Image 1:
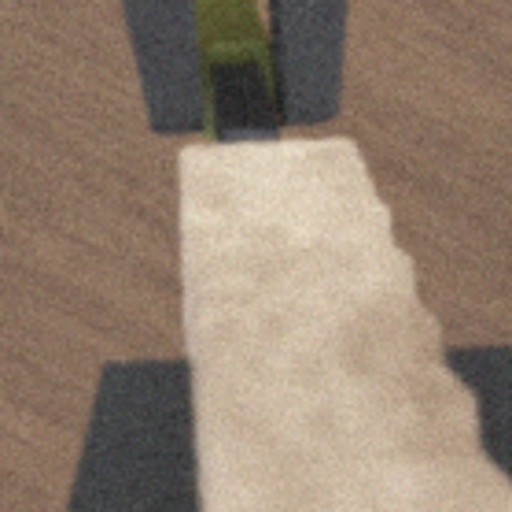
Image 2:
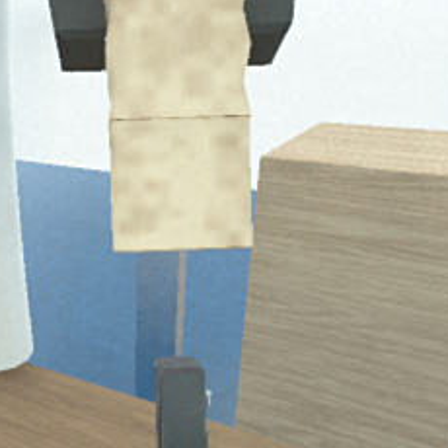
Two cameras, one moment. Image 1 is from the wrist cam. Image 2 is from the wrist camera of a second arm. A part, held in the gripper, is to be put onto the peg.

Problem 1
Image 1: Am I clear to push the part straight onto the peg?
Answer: Yes. It's lined up and straight, so guide it straight on.
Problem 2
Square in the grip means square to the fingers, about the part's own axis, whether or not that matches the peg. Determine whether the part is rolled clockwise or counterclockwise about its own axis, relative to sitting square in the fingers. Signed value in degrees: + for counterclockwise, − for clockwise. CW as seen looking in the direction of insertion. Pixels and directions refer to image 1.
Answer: 0.0
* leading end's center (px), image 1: (268, 235)
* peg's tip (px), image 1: (253, 170)
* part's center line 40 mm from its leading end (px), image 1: (323, 486)
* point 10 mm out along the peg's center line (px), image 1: (261, 206)
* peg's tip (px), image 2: (178, 362)
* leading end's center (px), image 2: (175, 249)
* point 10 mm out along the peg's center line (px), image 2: (176, 296)
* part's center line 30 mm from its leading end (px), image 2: (169, 44)
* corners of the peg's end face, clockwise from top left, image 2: (156, 357), (194, 355), (202, 367), (161, 368)
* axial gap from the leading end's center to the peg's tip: 17.0 mm
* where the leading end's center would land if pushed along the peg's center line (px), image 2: (178, 362)
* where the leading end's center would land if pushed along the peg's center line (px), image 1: (253, 170)
